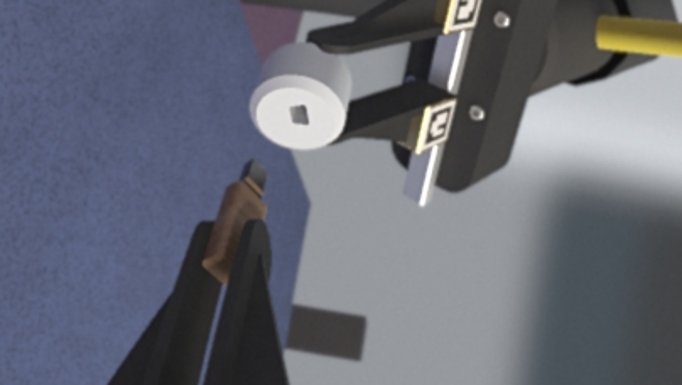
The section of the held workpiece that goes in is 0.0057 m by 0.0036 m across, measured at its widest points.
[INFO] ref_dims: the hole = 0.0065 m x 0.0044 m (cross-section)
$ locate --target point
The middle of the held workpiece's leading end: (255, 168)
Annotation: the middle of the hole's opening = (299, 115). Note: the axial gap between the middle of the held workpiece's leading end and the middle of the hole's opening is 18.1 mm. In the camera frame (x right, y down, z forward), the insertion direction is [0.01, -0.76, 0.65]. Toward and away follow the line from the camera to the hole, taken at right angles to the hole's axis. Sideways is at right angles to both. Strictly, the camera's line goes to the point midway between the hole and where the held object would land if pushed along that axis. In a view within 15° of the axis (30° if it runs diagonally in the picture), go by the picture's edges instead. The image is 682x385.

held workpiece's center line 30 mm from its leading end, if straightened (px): (225, 276)
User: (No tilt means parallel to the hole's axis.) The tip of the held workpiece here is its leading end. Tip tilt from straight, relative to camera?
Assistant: 4.1° away from the camera.
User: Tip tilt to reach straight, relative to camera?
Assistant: 4.1° toward the camera.
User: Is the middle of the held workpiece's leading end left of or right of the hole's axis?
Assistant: left
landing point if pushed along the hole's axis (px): (271, 116)
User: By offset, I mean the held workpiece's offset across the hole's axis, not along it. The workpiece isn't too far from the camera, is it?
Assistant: Yes, it is.
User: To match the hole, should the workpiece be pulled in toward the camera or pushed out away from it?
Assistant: Pulled in
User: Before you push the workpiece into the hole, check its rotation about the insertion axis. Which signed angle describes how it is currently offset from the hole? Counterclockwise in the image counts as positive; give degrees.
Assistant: +28.6°
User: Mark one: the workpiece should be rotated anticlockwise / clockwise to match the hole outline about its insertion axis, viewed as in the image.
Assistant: clockwise
